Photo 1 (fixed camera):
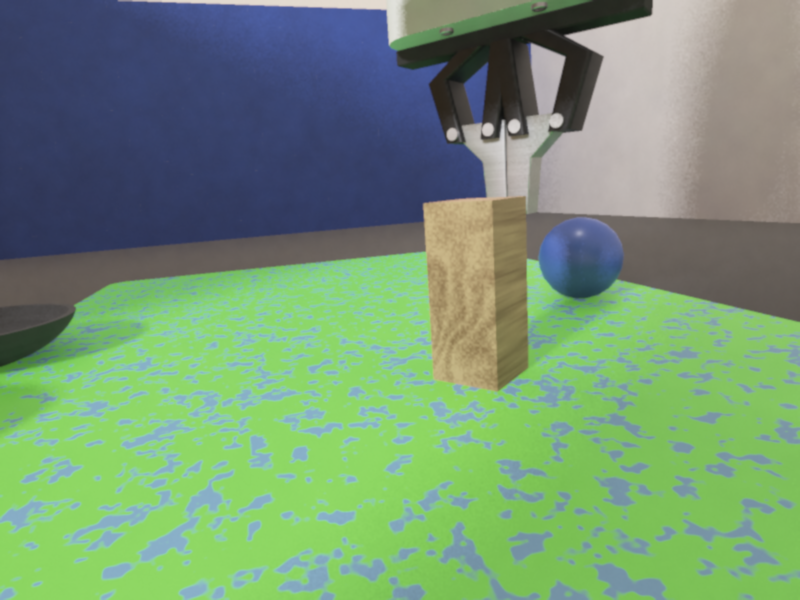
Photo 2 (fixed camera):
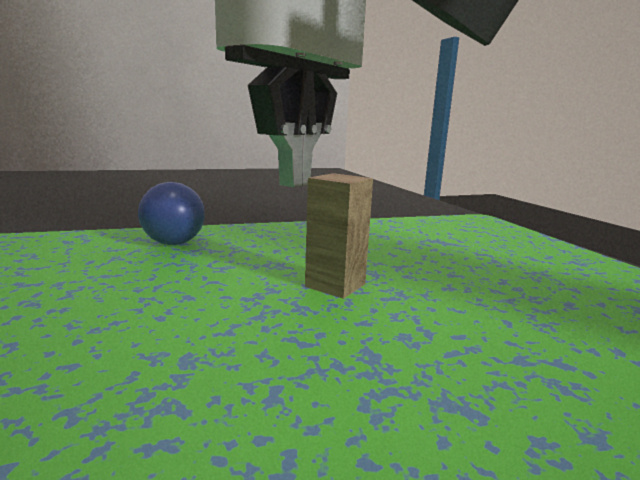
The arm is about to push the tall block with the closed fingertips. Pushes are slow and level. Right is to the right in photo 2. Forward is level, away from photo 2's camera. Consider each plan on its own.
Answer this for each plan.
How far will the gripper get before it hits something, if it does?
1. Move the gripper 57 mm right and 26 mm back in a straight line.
About 13 mm
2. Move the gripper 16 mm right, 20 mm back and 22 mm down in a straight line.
About 18 mm
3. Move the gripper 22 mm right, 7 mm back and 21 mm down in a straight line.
About 17 mm
